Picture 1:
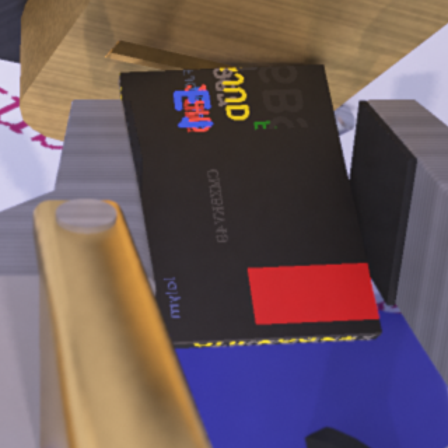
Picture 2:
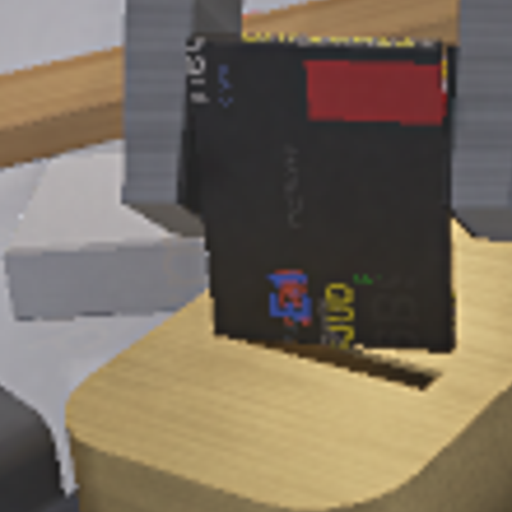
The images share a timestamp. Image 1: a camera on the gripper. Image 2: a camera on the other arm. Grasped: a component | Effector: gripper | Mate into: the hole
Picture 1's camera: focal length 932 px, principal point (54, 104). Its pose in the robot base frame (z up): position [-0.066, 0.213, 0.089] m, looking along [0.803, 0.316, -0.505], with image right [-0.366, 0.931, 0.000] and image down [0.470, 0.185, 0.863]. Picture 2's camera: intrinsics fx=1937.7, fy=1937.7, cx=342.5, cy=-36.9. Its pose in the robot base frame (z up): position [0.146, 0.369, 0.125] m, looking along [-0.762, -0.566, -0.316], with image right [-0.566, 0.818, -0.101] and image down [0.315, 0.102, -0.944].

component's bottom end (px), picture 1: (220, 71)
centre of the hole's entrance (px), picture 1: (210, 70)
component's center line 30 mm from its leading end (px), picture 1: (259, 323)
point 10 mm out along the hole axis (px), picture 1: (218, 145)
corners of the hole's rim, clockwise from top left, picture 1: (121, 42), (305, 84), (292, 96), (110, 56)
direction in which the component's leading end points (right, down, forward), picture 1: [-0.05, -0.87, 0.49]
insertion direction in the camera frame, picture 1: [0.00, -0.86, 0.51]
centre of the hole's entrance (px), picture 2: (323, 351)
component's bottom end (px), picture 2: (334, 341)
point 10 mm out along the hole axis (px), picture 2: (313, 260)
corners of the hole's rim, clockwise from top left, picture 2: (215, 332), (233, 319), (439, 372), (422, 387)
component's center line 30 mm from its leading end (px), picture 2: (314, 59)
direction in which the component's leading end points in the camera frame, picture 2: [0.06, 0.94, 0.35]
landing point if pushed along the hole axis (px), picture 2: (335, 347)
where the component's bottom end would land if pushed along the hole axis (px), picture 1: (219, 66)
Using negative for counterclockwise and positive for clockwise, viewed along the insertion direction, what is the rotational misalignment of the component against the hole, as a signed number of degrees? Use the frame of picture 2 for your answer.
-21°
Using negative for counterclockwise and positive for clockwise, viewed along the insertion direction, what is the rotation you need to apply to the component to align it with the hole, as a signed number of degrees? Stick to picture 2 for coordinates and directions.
+21°
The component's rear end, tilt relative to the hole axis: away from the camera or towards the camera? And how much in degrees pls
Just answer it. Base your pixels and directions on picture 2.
towards, 2°
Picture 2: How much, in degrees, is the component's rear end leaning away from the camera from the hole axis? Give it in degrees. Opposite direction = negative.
-2
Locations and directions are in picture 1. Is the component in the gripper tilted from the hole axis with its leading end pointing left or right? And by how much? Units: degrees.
left, 2°
